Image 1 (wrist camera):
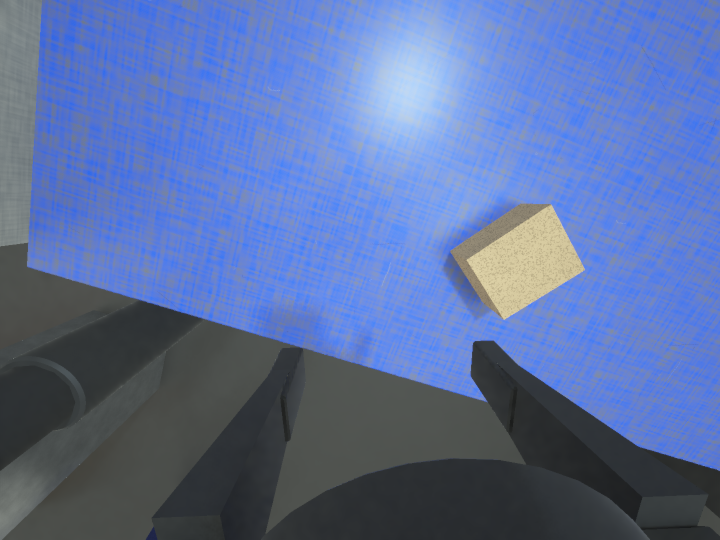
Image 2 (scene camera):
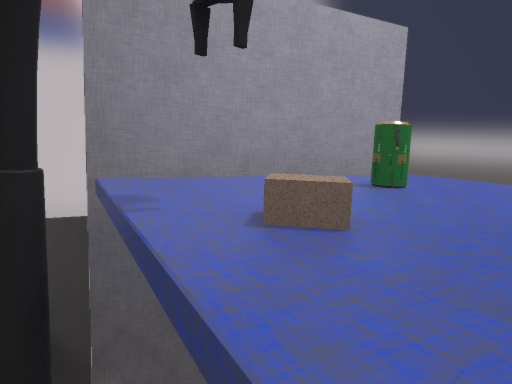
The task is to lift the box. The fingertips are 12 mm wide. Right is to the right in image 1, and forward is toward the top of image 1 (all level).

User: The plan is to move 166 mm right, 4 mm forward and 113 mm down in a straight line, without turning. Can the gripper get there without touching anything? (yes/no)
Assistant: yes
